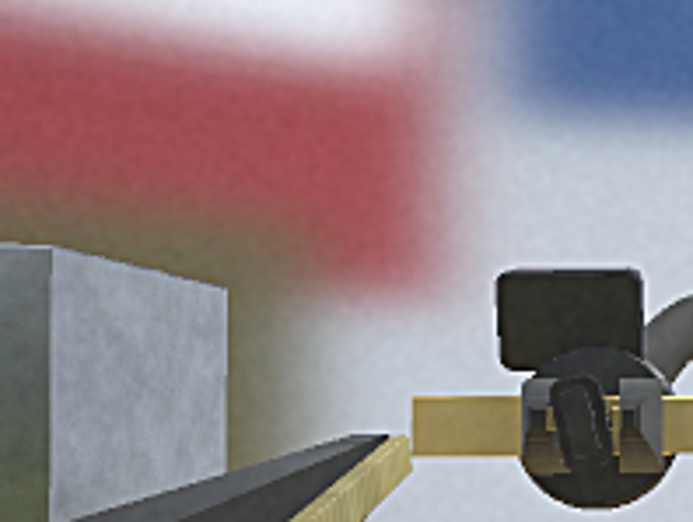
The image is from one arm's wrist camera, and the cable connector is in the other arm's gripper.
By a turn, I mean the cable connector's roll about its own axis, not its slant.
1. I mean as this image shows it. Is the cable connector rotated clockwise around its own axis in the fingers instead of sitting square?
no
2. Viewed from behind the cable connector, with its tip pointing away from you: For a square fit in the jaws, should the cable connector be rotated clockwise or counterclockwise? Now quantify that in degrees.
counterclockwise, 12°
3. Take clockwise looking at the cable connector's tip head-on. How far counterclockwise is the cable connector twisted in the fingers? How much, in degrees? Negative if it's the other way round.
12
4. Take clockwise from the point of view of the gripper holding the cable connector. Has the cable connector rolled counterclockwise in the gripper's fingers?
no
